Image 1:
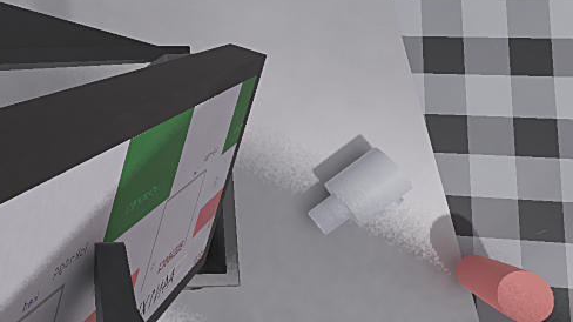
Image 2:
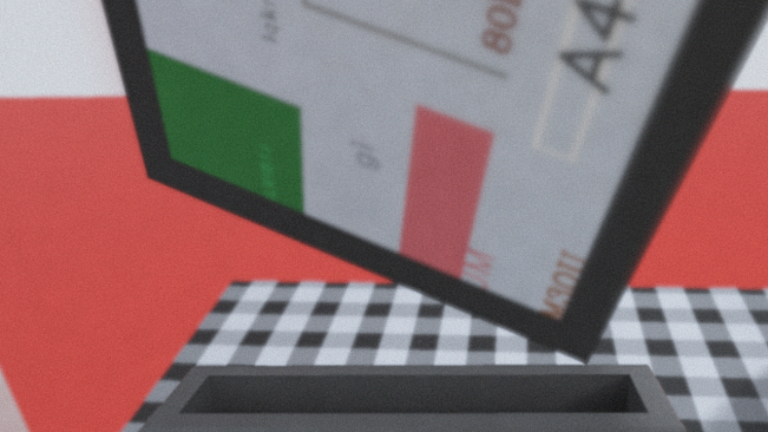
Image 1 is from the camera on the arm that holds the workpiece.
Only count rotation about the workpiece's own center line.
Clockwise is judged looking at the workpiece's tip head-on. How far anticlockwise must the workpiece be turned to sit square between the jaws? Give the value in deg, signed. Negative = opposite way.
-17
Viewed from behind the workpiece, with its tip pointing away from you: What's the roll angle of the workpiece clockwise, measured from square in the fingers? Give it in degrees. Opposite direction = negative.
17
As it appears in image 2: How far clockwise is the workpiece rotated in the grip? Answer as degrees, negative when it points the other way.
17
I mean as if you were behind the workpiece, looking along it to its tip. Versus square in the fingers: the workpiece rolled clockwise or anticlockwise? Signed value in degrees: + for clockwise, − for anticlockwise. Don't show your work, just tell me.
17
